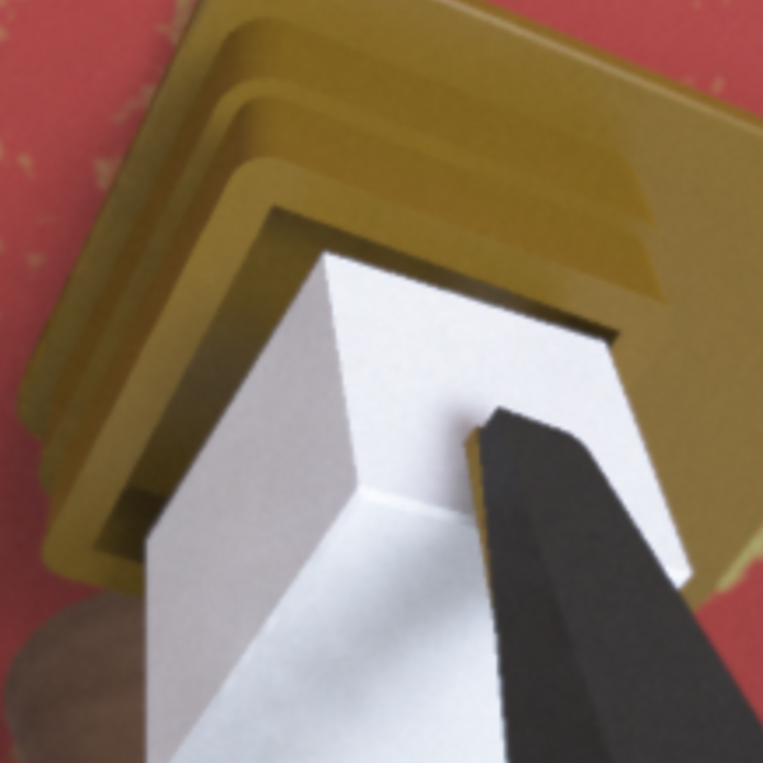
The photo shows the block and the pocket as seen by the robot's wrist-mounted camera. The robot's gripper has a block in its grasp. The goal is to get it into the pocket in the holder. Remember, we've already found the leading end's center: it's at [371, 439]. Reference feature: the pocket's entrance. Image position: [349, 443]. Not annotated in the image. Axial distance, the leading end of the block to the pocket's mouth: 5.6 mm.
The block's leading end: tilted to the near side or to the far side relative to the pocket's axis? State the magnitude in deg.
near side, 5°
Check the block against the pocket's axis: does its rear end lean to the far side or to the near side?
far side
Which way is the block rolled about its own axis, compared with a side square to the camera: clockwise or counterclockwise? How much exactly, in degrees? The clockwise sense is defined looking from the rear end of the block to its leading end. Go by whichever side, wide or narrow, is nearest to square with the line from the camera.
clockwise, 34°
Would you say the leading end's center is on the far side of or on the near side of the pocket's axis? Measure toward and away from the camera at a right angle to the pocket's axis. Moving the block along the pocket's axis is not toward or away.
near side
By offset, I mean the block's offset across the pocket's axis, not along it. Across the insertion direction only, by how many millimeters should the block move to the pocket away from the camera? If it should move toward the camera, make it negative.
+5.4 mm
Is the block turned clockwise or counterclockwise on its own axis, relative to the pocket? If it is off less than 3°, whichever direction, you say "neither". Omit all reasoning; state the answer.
neither
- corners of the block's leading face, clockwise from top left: [326, 255], [595, 341], [409, 592], [154, 533]
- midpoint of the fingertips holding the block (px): [394, 617]
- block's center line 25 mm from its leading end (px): [409, 665]
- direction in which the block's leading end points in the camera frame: [-0.14, -0.52, 0.84]
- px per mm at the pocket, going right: 9.8
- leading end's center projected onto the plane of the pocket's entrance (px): [368, 400]
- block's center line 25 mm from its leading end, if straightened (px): [388, 651]
